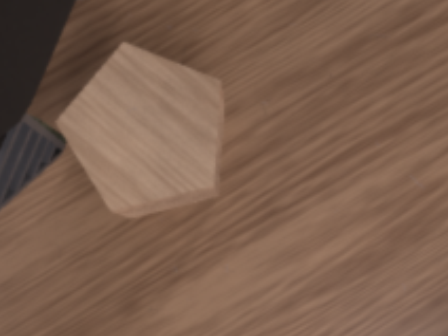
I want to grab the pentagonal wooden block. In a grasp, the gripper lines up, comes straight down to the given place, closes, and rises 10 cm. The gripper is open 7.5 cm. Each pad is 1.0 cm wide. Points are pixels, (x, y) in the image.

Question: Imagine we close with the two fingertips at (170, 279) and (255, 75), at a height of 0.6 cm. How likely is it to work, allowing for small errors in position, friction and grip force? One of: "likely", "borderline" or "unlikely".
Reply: borderline
